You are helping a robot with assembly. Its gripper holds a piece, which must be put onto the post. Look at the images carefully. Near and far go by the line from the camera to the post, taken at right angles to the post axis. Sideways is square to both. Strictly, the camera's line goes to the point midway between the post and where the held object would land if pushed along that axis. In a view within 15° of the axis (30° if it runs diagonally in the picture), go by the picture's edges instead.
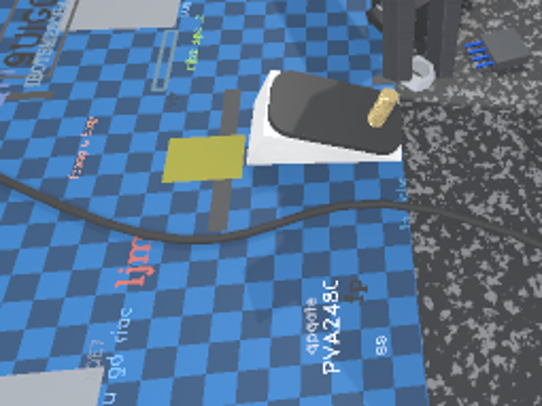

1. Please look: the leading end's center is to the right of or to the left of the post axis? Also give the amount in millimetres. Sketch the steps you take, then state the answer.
Leading end at (413,78), post at (390,94)
Gap along the axis ≈ 15.5 mm
Pushed straight on, it lands at (400,100)
Its miss has a component of 11.7 px right
Scale that way ≈ 2.3 px/mm
Offset = 11.7 / 2.3 = 5.1 mm
So: 5.1 mm right

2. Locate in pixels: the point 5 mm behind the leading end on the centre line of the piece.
(418,71)

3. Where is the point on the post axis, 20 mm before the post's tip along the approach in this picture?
(407,64)

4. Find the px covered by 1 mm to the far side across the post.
1.6

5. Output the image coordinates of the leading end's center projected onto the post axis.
(403,71)

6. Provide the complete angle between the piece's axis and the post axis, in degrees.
3
